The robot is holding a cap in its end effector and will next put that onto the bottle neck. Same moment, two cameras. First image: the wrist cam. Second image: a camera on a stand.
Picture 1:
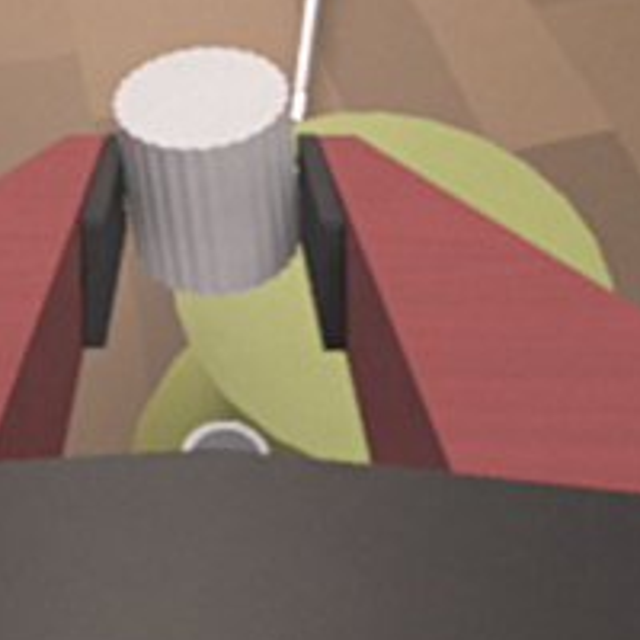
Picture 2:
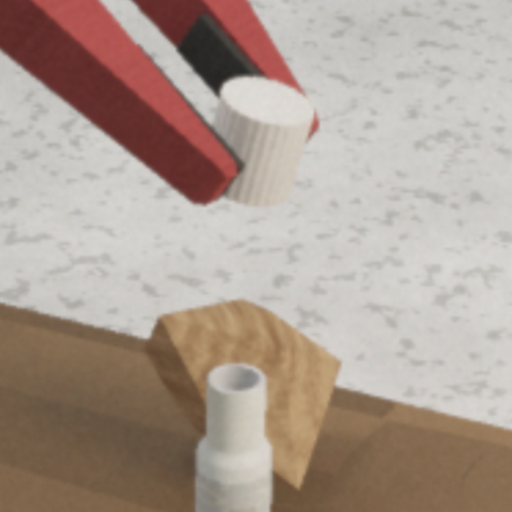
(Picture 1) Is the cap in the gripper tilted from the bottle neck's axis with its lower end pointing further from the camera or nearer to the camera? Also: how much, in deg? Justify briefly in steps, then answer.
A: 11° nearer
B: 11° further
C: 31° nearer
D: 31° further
If it were straight, the cap would be seen about 39° from end-on
It's seen about 50° from end-on
Its top leans 50 - 39 = 11° further from the camera, so its lower end points nearer to the camera
Answer: A
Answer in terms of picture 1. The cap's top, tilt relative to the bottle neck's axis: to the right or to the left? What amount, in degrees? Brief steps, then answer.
Lower end at [218, 236]
10 mm back along its center line: [208, 161]
If it were straight, that would be at [217, 174]
The difference has a component of 8.9 px to the left
At about 9.45 px/mm, that's 8.9 / 9.45 = 0.9 mm
Its top leans asin(0.9 / 10) = 5° that way, so its lower end points to the right
Answer: left, 5°
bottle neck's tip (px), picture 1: [225, 463]
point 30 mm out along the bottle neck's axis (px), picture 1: [225, 317]
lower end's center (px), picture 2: [245, 182]
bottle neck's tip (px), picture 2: [236, 378]
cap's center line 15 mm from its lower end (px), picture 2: [263, 116]
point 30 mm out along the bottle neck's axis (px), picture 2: [240, 247]
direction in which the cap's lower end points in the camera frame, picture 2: [-0.26, 0.85, 0.47]
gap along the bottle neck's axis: 44.1 mm
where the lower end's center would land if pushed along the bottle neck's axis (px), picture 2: [239, 377]
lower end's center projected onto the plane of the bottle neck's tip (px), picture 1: [220, 462]
